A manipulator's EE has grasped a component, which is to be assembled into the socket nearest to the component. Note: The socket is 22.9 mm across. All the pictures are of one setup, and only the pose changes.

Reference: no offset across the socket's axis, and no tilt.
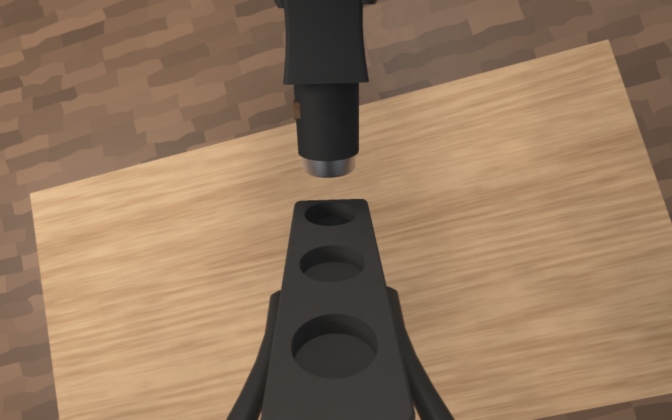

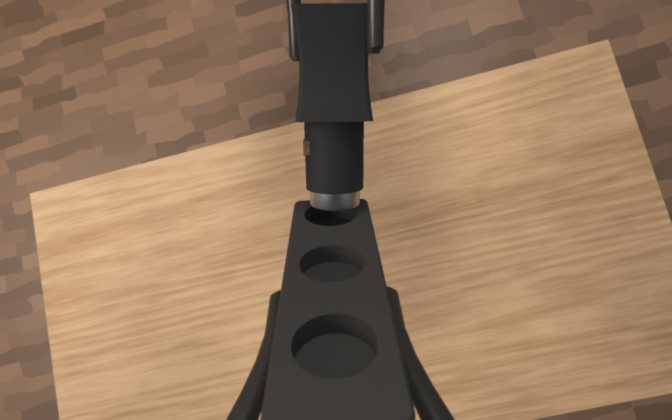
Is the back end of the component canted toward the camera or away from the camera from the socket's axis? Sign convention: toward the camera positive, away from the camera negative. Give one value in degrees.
-9.5

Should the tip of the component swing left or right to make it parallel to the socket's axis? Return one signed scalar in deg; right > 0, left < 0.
1.0

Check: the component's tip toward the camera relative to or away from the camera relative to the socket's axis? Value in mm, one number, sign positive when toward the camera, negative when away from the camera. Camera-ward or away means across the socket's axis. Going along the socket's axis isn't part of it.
-1.8
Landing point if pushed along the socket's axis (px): (335, 211)

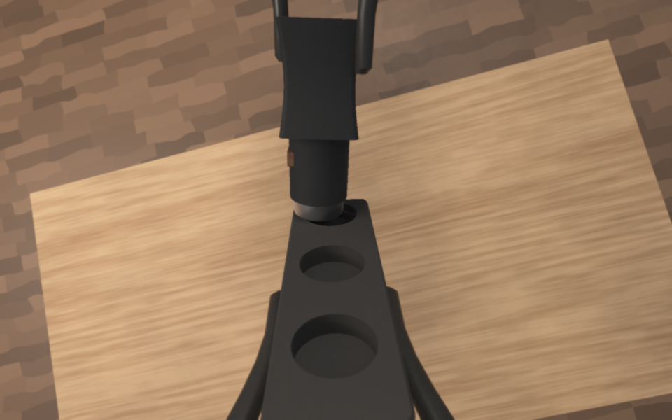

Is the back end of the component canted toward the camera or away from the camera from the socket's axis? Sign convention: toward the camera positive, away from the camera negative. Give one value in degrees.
-0.4

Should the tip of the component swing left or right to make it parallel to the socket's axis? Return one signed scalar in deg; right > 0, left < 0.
3.2

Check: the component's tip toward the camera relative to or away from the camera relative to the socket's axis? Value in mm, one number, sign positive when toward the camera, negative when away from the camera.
-2.0
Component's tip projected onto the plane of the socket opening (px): (318, 211)

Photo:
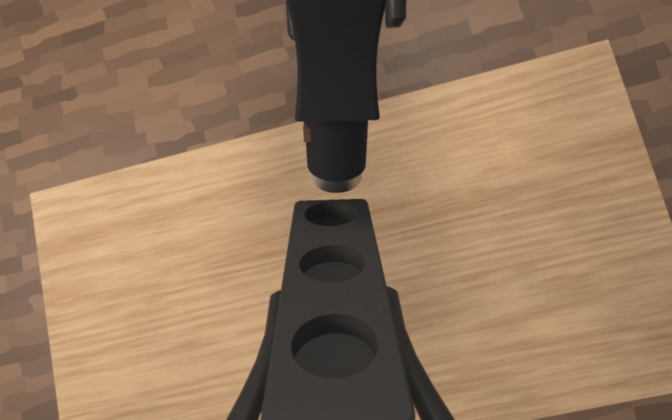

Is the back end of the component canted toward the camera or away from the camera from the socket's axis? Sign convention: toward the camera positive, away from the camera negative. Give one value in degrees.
15.7

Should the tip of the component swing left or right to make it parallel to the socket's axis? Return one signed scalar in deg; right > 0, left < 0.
0.8

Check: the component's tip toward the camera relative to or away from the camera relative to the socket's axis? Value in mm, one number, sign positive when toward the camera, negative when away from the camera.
-5.3
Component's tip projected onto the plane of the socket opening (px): (337, 207)

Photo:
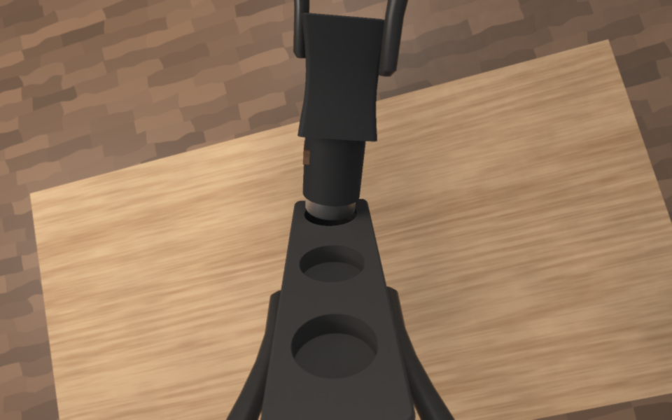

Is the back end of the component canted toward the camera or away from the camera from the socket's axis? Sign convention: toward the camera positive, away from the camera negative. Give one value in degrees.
0.8

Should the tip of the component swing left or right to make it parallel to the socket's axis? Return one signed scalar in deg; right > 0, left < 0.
5.7

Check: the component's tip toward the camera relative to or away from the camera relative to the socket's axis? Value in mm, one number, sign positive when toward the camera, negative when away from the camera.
-1.9
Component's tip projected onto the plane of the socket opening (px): (330, 211)
